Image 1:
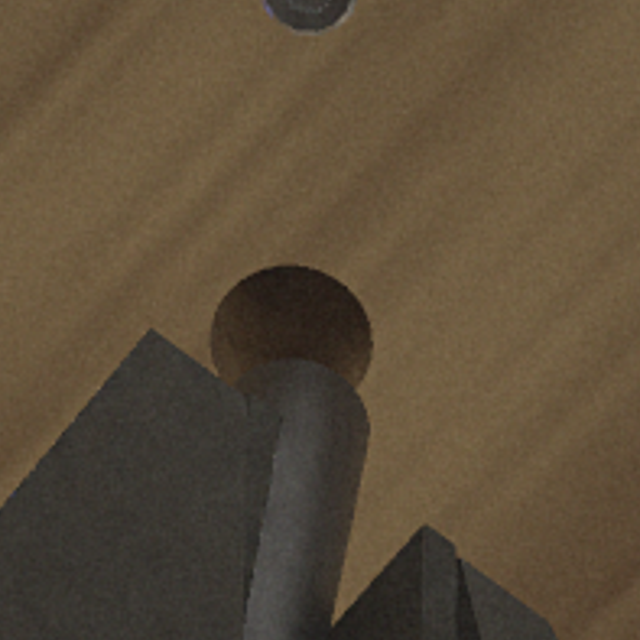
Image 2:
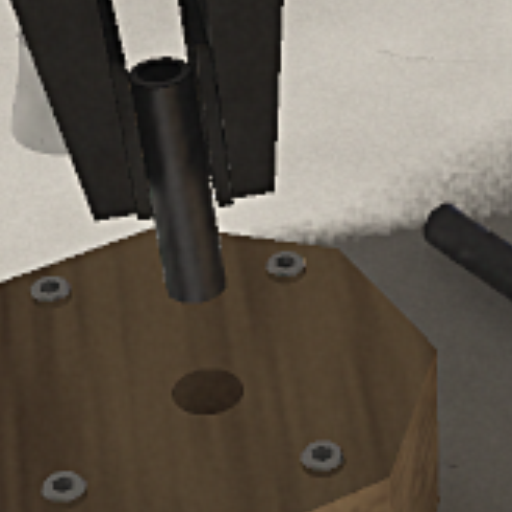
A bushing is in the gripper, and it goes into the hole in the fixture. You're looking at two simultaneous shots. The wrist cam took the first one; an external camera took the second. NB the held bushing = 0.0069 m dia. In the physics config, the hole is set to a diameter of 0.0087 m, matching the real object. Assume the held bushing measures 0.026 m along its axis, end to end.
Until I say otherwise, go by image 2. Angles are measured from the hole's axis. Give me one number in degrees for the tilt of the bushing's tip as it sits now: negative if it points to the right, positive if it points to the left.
-2.2°
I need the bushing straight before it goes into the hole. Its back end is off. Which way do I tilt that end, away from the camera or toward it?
Toward the camera.
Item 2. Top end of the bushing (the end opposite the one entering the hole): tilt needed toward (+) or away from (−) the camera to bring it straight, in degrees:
5.3°
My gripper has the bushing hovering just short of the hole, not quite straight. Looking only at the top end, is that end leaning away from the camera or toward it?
Away from the camera.
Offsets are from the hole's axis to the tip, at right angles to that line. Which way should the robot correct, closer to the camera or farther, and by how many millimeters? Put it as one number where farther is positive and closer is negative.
+3.0 mm
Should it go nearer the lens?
No
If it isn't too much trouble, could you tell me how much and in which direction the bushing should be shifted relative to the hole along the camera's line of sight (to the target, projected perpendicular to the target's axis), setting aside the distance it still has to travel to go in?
3.0 mm away from the camera
